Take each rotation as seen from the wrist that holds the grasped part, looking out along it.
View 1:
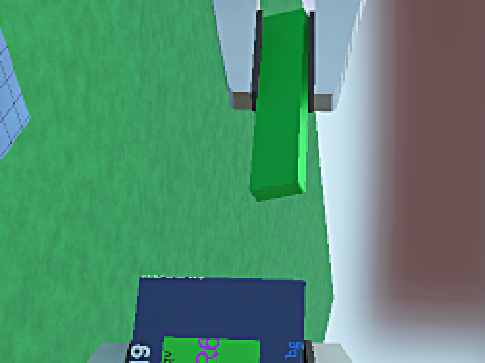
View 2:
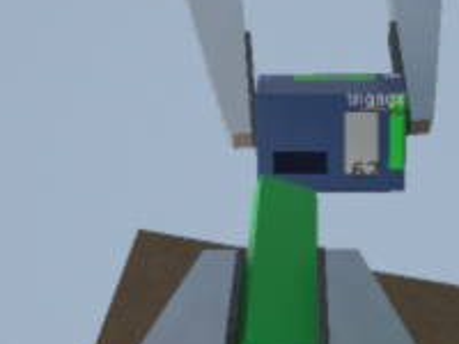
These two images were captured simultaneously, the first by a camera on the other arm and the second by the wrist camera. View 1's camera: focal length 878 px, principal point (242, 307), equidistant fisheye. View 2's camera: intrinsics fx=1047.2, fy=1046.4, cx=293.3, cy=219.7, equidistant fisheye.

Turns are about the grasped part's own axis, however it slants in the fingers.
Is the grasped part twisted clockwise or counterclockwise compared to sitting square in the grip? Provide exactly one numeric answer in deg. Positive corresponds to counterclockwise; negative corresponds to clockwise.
-20
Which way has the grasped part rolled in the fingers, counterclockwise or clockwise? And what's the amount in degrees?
20° clockwise
